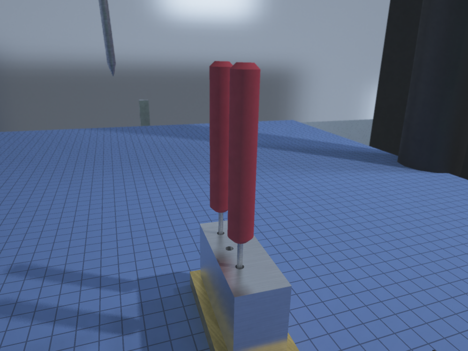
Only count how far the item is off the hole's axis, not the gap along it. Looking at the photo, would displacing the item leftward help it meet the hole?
No
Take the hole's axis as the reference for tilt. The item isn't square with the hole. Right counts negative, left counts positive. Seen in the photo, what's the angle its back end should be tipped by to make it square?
-2°
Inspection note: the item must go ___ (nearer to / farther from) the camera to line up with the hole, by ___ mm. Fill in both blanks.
Farther from, 27 mm
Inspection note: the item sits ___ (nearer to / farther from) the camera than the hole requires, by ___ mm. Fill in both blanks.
Nearer to, 27 mm
